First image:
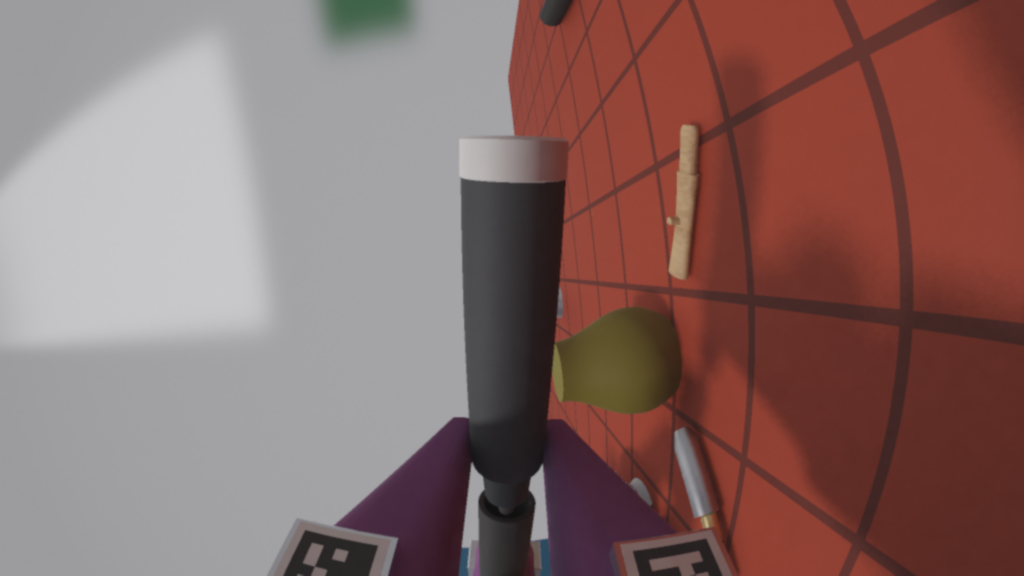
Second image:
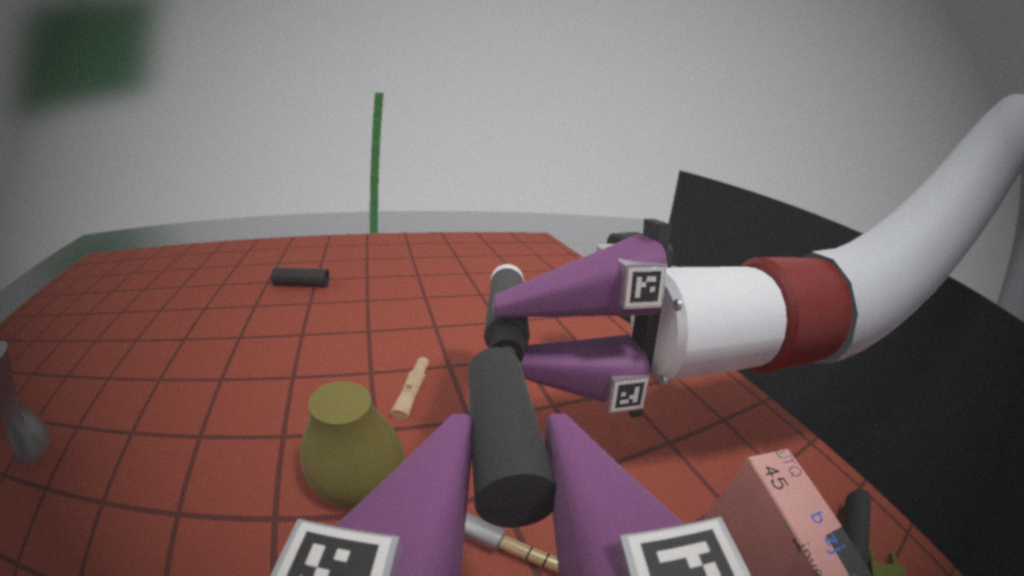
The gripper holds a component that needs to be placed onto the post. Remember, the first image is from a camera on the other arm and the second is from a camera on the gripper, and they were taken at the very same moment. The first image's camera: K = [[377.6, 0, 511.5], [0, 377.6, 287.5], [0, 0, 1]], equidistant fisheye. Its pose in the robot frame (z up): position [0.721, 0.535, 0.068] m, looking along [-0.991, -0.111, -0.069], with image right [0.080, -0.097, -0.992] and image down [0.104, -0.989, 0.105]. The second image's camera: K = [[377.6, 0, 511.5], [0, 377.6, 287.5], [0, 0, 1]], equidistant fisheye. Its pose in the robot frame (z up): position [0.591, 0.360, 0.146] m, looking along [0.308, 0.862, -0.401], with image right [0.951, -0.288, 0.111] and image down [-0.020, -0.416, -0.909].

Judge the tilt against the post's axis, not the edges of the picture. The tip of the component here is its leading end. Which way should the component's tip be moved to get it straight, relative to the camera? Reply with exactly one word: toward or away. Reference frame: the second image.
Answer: toward

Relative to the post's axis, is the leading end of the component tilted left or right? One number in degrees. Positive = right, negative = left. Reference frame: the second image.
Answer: -6

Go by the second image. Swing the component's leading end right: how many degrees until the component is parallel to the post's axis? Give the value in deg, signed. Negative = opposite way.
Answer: 6

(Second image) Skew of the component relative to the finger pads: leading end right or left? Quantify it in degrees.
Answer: Left, 6 degrees

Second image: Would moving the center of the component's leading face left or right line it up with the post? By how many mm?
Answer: Right, 4 mm

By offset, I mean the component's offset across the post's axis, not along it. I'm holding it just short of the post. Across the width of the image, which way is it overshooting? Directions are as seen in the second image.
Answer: To the left.
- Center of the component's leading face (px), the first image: (507, 501)
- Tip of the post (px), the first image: (506, 509)
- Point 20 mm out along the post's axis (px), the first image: (505, 539)
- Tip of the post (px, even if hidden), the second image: (506, 368)
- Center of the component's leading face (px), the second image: (494, 371)
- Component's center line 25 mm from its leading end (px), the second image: (501, 414)
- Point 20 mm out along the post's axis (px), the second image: (506, 402)
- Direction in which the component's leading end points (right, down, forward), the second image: [-0.12, -0.29, 0.95]
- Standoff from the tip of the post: 1 mm
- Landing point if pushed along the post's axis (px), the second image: (494, 369)
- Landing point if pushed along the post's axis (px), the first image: (507, 498)
